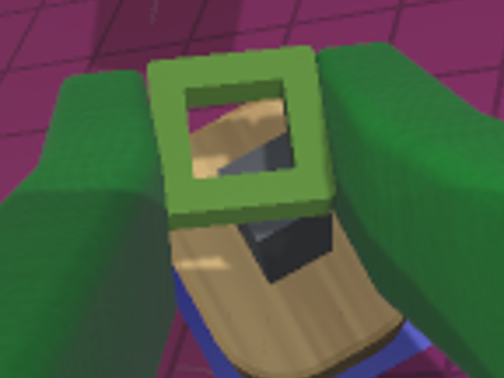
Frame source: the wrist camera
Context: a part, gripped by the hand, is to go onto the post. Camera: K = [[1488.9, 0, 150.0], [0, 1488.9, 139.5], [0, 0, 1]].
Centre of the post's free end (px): (273, 185)
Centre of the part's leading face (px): (239, 146)
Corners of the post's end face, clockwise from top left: (216, 170), (289, 130), (331, 200), (257, 241)
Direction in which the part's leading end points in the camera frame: [0.05, 0.43, 0.90]
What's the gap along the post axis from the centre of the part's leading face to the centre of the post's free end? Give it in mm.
Unclear from nearly end-on: roughly 9 to 26 mm. A look from the side would settle it.
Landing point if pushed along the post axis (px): (247, 177)
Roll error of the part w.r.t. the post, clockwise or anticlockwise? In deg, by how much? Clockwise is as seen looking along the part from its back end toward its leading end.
Clockwise, 22 deg
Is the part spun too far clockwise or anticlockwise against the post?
clockwise
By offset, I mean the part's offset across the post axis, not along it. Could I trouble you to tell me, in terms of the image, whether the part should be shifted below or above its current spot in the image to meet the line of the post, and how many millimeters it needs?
Below, 1 mm
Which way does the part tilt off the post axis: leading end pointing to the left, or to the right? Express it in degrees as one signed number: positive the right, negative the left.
-4
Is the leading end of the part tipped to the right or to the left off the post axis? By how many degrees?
Left, 4 deg
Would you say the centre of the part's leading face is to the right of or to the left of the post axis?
Left
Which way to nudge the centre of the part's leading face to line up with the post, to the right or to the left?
Right
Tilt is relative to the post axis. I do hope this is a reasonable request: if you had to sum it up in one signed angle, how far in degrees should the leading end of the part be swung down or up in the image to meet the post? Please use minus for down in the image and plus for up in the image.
+11°
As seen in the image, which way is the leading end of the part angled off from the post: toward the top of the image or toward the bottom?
bottom
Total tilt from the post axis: 12 deg
